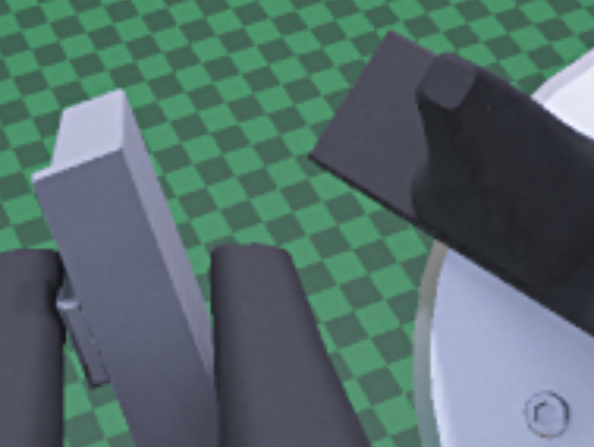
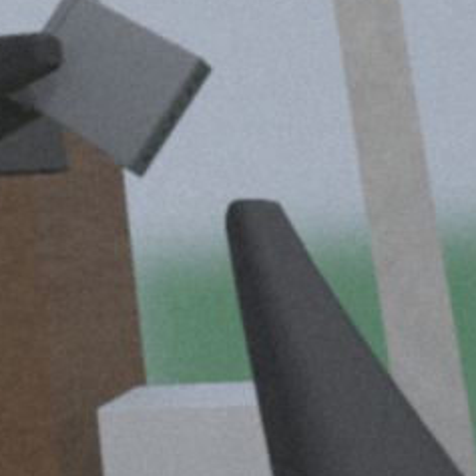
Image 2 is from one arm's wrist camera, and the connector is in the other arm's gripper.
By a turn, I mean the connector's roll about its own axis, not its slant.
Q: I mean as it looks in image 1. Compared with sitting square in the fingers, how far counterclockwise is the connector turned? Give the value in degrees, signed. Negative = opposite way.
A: +19
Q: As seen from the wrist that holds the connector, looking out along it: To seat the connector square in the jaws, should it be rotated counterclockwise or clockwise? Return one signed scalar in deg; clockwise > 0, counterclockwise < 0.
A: +19
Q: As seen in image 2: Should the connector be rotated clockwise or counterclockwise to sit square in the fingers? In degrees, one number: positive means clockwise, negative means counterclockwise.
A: -19
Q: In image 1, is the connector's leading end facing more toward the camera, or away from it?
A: Away
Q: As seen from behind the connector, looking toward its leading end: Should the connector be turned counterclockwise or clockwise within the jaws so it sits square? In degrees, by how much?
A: 19° clockwise
